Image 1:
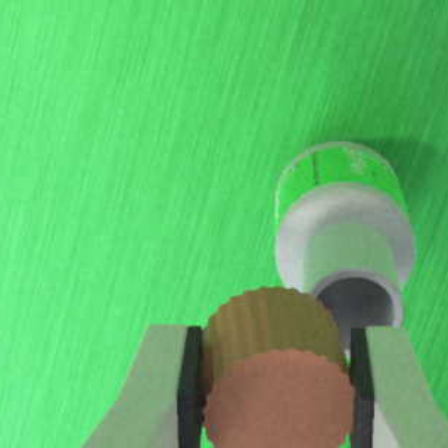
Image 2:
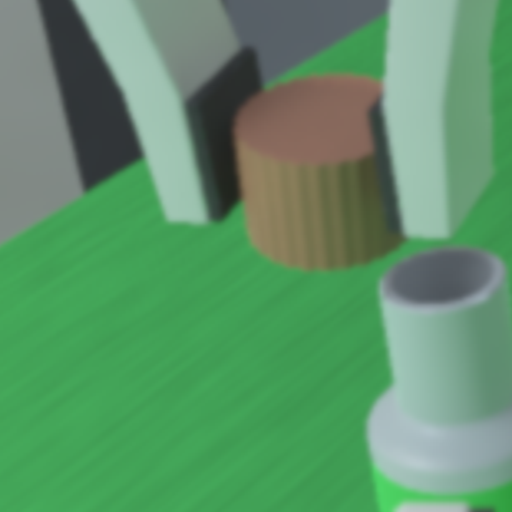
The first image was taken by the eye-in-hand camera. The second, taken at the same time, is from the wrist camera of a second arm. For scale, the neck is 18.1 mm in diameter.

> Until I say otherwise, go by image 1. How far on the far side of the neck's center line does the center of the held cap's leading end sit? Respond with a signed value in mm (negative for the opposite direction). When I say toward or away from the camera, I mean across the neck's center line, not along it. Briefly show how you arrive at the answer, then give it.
Image 1: leading end at (269, 346), neck at (353, 314)
Image 2: leading end at (333, 220), neck at (442, 276)
Let g be the gap along the axis, d the offset away from image 1's camera, and s the offset to the right in image 1
s ≈ -14.9 mm
In image 1 it looks 3.6 mm out along the axis: 0.51 g + 0.86 d + 0.07 s = 3.6
In image 2 it looks 10.1 mm out along the axis: 0.87 g - 0.46 d - 0.18 s = 10.1
Solving: g = 8.7 mm, d = 0.3 mm
Answer: 0.3

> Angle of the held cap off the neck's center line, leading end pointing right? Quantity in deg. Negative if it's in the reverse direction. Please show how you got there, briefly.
Leading end at (269, 346)
10 mm back along its center line: (275, 384)
If it were straight, that would be at (268, 380)
The difference has a component of 7.0 px right
At about 6.23 px/mm, that's 7.0 / 6.23 = 1.1 mm
Its back end leans asin(1.1 / 10) = 6° that way, so its leading end points left
Answer: -6

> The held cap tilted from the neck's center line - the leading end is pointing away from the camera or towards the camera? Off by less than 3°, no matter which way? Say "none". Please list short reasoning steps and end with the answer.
If it were straight, the held cap would be seen about 32° from end-on
It's seen about 37° from end-on
Its back end leans 37 - 32 = 5° away from the camera, so its leading end points towards the camera
Answer: towards
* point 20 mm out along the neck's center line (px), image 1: (362, 379)
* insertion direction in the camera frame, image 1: [0.01, -0.30, 0.95]
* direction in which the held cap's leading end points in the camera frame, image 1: [-0.11, -0.37, 0.92]
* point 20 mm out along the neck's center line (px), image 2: (423, 150)
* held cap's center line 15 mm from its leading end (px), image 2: (325, 130)
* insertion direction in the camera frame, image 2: [0.10, 0.91, 0.41]
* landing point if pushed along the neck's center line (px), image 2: (342, 274)
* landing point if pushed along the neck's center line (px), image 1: (269, 319)

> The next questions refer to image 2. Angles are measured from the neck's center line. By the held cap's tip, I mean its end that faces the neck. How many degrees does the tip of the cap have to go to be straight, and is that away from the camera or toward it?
7°, toward the camera
